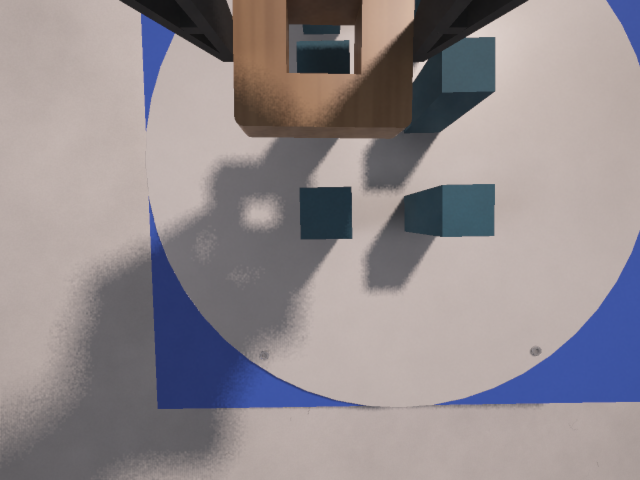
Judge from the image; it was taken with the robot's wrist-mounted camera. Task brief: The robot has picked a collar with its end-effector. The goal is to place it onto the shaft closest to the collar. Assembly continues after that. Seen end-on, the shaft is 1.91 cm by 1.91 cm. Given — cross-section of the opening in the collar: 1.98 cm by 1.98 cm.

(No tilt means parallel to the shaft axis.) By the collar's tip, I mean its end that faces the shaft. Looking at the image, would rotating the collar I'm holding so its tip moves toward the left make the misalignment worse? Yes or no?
Yes

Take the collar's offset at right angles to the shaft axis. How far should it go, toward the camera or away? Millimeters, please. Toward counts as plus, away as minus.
-5.8 mm

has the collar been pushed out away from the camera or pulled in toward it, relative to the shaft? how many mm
pulled in toward the camera, 5.8 mm
